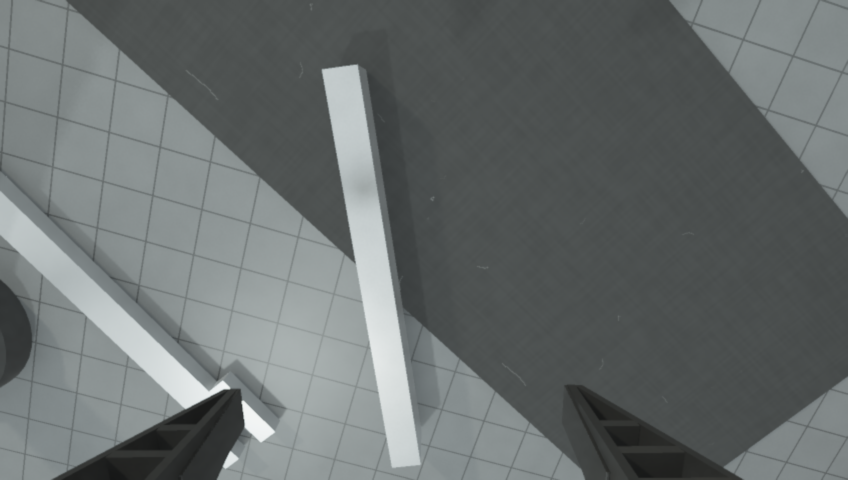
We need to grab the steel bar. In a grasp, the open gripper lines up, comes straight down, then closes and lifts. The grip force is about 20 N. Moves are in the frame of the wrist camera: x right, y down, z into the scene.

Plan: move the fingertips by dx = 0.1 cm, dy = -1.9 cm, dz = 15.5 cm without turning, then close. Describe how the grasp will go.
It's held firmly, and lifts cleanly.
